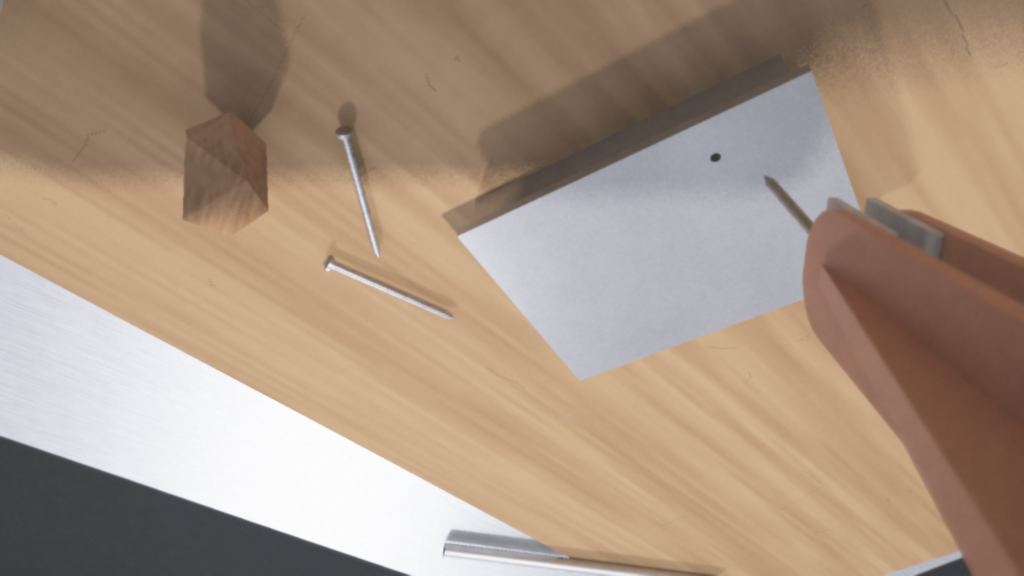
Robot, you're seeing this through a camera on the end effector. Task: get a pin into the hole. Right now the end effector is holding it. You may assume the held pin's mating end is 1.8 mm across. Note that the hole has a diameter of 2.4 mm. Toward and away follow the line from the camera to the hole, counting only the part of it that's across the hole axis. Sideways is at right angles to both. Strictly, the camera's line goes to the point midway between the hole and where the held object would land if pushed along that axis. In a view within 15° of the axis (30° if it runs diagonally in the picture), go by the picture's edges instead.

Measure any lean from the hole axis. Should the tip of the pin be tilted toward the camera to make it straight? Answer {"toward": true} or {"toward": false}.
{"toward": true}
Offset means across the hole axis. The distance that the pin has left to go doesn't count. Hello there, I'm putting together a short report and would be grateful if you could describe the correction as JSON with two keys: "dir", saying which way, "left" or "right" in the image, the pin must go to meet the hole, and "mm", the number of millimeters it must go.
{"dir": "left", "mm": 7.4}
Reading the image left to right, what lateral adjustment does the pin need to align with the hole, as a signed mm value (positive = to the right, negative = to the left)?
-7.4 mm
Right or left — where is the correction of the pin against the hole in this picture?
Left
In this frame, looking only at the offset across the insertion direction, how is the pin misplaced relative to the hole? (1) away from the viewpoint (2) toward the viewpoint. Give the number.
2
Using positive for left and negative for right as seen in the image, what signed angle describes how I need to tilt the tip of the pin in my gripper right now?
-10°
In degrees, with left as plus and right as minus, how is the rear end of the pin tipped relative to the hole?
-10°
